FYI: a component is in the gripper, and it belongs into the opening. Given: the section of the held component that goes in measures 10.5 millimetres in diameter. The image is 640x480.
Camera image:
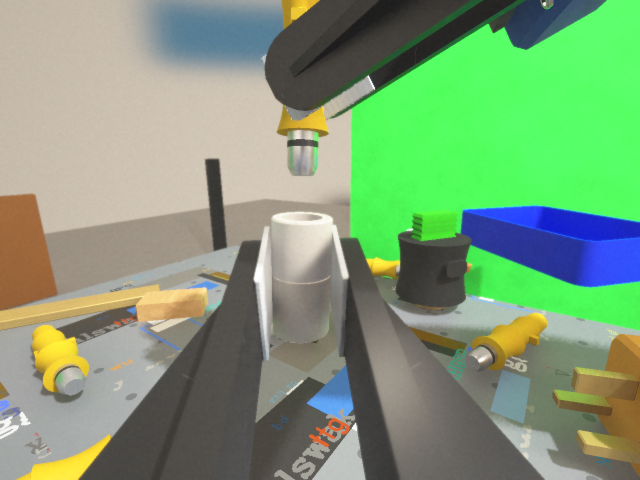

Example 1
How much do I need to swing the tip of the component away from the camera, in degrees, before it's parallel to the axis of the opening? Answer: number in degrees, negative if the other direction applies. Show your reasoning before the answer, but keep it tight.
Tip at [302, 175]
50 mm back along its center line: [303, 19]
If it were straight, that would be at [304, 10]
The difference has a component of 7.7 px further from the camera
At about 1.29 px/mm, that's 7.7 / 1.29 = 6.0 mm
Its rear end leans asin(6.0 / 50) = 7° that way, so its tip points nearer to the camera
Answer: +7
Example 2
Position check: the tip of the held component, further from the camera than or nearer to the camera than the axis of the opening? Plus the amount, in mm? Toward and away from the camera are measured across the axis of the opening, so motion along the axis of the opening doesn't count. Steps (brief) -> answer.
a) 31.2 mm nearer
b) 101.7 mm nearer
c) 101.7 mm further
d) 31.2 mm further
Tip at [302, 175], opening at [302, 217]
Gap along the axis ≈ 8.7 mm
Pushed straight in, it lands at [302, 200]
Its miss has a component of 15.9 px further from the camera
Scale that way ≈ 0.51 px/mm
Offset = 15.9 / 0.51 = 31.2 mm
Answer: d
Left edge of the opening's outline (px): [281, 216]
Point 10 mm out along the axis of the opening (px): [302, 178]
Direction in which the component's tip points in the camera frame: [-0.02, 0.99, 0.13]
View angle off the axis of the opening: 80 deg
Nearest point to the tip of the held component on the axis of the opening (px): [302, 183]
